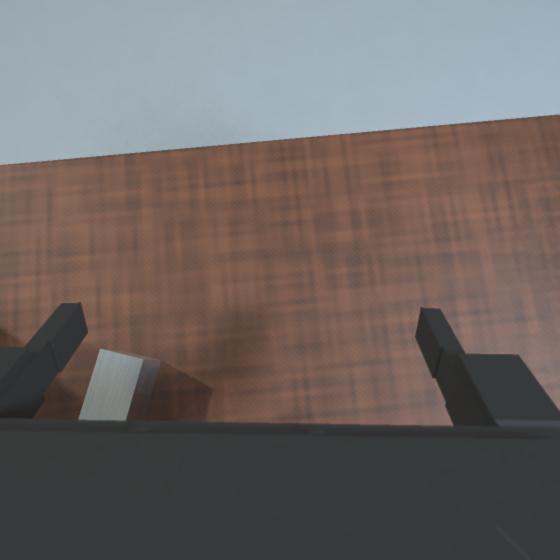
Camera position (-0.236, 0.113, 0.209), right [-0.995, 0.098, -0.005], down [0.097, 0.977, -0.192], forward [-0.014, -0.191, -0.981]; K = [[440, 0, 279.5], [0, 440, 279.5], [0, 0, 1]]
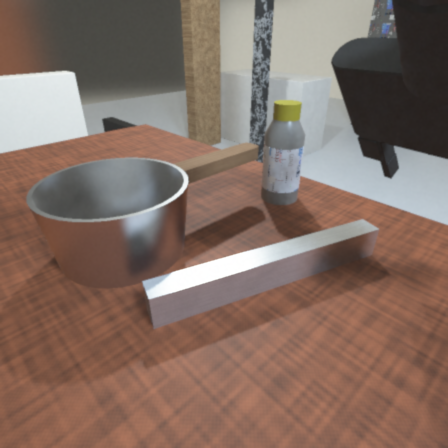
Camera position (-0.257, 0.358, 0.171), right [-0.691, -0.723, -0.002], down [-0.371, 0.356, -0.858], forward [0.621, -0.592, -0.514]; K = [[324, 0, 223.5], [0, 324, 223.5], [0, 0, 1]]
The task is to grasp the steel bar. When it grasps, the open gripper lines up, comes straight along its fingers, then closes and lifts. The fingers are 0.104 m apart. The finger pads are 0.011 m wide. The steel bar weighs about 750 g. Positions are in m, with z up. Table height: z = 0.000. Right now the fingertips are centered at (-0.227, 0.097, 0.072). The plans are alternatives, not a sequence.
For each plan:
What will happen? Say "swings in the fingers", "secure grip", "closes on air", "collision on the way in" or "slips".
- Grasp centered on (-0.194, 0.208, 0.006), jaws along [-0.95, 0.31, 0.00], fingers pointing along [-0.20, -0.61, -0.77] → collision on the way in
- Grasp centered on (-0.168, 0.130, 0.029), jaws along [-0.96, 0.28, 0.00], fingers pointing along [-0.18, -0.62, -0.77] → slips
